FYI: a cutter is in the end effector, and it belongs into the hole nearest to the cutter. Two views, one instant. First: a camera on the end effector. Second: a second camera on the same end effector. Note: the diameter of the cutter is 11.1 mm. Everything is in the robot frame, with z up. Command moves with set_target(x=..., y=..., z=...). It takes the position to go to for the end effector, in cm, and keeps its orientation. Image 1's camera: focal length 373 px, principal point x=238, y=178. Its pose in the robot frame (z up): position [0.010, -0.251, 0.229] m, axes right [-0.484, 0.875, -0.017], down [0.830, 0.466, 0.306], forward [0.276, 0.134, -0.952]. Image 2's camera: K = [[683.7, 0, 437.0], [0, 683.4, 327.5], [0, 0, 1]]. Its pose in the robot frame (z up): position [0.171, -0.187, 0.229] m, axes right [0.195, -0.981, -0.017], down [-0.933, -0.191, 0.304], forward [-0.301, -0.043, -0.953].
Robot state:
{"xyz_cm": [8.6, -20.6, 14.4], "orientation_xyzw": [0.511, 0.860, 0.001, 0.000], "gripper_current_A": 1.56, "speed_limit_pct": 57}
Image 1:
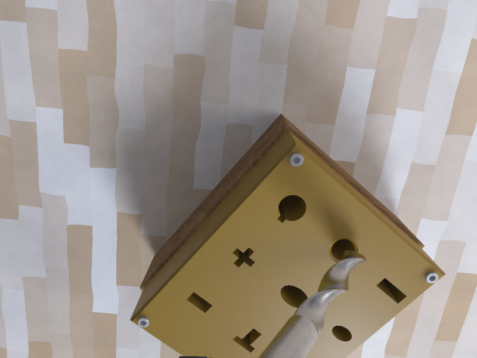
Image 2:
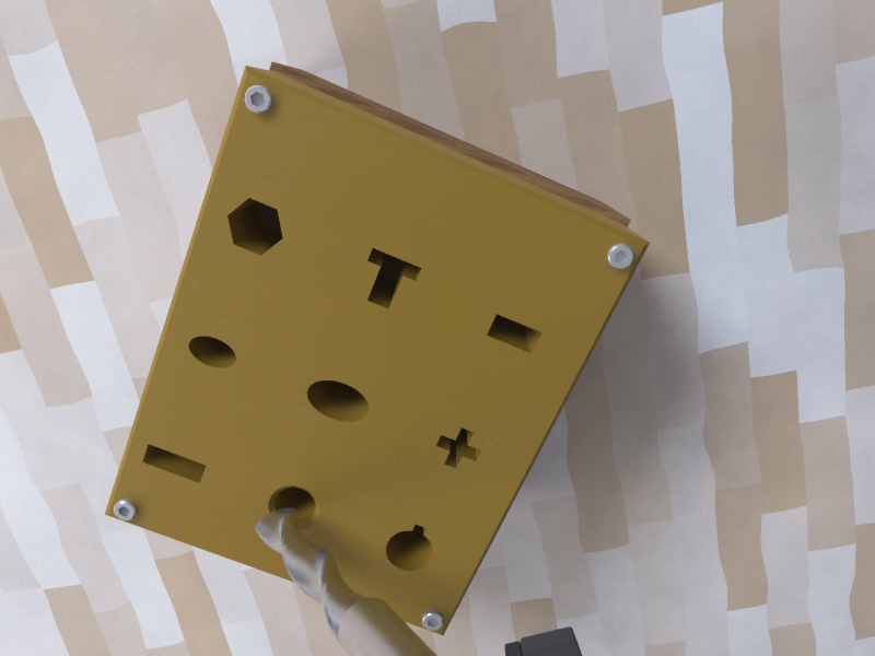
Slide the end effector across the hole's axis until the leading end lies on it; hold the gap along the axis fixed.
set_target(x=8.8, y=-21.0, z=14.4)
